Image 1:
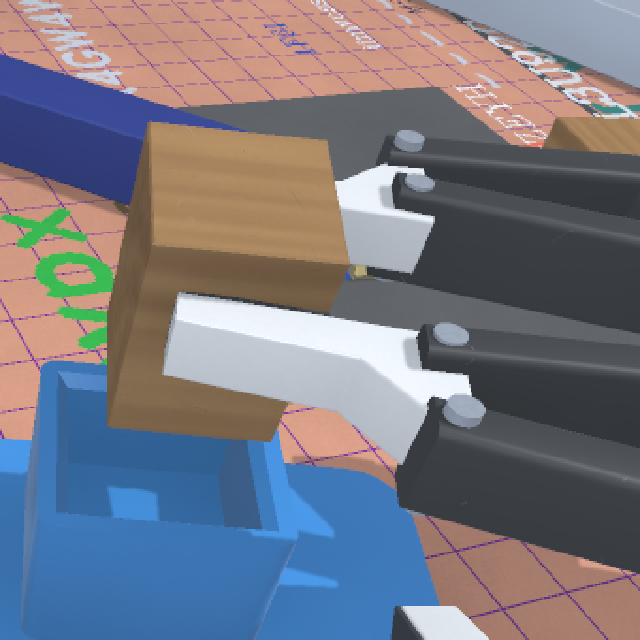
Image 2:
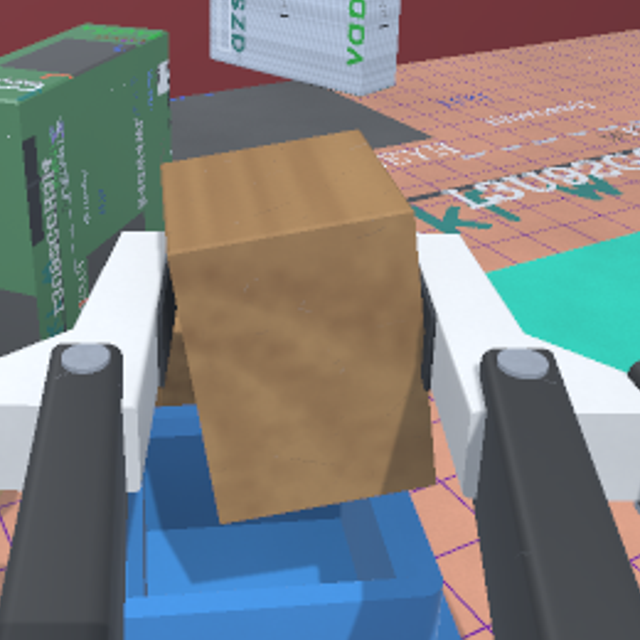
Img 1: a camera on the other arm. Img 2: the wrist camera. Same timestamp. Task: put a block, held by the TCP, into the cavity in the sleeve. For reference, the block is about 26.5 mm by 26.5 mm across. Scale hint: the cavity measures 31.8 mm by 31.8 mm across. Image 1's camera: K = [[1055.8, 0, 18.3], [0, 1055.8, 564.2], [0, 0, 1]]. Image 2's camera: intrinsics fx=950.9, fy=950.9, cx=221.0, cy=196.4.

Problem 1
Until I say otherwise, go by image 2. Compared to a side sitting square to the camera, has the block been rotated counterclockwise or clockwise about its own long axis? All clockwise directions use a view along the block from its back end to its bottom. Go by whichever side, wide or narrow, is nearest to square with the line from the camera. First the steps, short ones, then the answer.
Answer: Across its bottom, its midline runs from (212, 456) to (407, 421)
Square to the camera, that would run from (211, 451) to (409, 426)
So it's rolled about 5° counterclockwise
=> counterclockwise
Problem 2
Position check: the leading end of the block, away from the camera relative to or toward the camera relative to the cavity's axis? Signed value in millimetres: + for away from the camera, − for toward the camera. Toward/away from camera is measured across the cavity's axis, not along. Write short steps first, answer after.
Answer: Image 2: bottom at (310, 438), cavity at (256, 489)
Image 1: bottom at (185, 375), cavity at (161, 446)
Let g be the gap along the axis, d the offset away from image 2's camera, and s the offset to the right in image 2
s ≈ 7.2 mm
In image 2 it looks 6.6 mm out along the axis: 0.77 g + 0.64 d - 0.02 s = 6.6
In image 1 it looks 1.0 mm across the axis (right is positive): -1.0 d - 0.06 s = 1.0
Solving: g = 9.9 mm, d = -1.4 mm
=> -1.4
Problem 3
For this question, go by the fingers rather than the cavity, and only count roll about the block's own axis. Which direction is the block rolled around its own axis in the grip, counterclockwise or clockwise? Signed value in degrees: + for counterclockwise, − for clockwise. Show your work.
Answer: Across its bottom, its midline runs from (212, 456) to (407, 421)
Square in the fingers, that would run from (212, 448) to (410, 428)
So it's rolled about 7° counterclockwise
=> 7
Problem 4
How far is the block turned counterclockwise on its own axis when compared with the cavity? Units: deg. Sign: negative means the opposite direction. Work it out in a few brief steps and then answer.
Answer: Across its bottom, its midline runs from (212, 456) to (407, 421)
Matched to the cavity, that would run from (212, 456) to (407, 421)
So it's rolled about 0°
=> 0
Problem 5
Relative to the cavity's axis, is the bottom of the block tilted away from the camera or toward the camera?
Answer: away
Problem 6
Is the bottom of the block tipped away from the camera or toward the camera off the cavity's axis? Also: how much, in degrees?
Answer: away, 2°
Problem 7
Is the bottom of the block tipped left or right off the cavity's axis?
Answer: right
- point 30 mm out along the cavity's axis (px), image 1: (199, 296)
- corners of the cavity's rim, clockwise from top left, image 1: (69, 379), (243, 394), (265, 521), (68, 504)
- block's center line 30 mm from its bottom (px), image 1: (231, 231)
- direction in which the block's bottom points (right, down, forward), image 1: [-0.09, 0.54, 0.83]
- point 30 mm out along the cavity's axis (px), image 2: (257, 299)
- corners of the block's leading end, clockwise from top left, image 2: (205, 398), (383, 366), (436, 487), (220, 526)
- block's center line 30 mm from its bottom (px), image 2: (281, 239)
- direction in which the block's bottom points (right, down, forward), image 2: [0.15, 0.91, 0.40]
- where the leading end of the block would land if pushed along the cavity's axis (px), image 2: (308, 498)
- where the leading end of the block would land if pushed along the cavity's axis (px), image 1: (173, 421)
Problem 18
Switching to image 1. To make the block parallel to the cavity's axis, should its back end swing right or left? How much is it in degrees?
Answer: left, 2°
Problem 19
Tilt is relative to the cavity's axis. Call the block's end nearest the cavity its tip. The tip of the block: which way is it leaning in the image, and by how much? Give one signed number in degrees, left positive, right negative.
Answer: 2°
